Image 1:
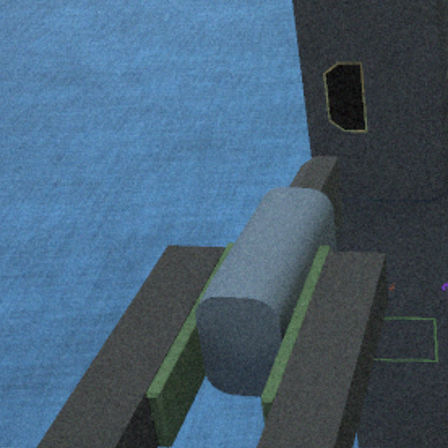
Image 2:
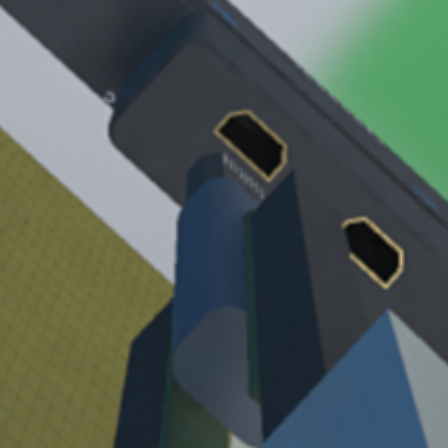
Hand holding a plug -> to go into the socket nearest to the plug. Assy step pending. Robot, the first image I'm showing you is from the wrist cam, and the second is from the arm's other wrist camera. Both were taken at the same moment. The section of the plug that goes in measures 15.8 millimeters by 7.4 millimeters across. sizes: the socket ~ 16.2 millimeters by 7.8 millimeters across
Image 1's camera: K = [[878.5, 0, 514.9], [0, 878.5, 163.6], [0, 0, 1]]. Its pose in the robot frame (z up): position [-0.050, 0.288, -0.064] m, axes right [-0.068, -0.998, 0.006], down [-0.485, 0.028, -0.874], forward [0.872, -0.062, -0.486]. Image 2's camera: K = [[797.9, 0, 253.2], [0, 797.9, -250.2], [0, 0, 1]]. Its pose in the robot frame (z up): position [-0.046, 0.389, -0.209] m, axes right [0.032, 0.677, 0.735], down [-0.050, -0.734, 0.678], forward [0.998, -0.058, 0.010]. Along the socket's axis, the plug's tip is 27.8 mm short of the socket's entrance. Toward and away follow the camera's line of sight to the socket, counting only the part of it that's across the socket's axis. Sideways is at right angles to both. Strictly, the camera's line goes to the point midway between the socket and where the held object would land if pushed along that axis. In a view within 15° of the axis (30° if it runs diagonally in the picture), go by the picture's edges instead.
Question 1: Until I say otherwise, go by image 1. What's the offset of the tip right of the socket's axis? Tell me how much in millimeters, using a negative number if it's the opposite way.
3.4
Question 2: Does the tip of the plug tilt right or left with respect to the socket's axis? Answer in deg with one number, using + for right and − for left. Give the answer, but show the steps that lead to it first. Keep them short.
Tip at (322, 190)
30 mm back along its center line: (278, 276)
If it were straight, that would be at (284, 280)
The difference has a component of 7.0 px left
At about 6.0 px/mm, that's 7.0 / 6.0 = 1.2 mm
Its rear end leans asin(1.2 / 30) = 2° that way, so its tip points right
Answer: 2
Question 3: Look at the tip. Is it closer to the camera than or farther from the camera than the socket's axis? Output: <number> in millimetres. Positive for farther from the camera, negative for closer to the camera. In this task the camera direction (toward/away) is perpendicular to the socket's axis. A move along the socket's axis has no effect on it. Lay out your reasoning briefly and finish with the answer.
Image 1: tip at (322, 190), socket at (345, 97)
Image 2: tip at (229, 184), socket at (254, 141)
Let g be the gap along the axis, d the offset away from image 1's camera, and s the offset to the right in image 1
s ≈ 3.4 mm
In image 1 it looks 18.8 mm out along the axis: 0.46 g + 0.89 d - 0.02 s = 18.8
In image 2 it looks 7.0 mm out along the axis: 0.43 g - 0.86 d + 0.28 s = 7.0
Solving: g = 27.8 mm, d = 6.8 mm
Answer: 6.8
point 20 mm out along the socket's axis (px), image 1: (326, 138)
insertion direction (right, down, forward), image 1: [0.02, -0.49, 0.87]
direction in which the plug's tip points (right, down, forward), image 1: [0.05, -0.46, 0.89]
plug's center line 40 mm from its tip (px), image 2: (241, 330)
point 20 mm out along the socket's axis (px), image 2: (257, 188)
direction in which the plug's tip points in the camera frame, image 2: [-0.07, 0.02, 1.00]
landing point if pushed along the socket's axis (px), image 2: (229, 120)
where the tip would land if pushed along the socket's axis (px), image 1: (348, 127)
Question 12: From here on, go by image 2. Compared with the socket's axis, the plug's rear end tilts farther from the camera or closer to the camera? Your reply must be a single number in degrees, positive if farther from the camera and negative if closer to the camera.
0
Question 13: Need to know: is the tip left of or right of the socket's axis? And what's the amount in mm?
left, 5.4 mm
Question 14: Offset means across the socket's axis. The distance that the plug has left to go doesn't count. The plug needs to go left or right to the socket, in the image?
Right
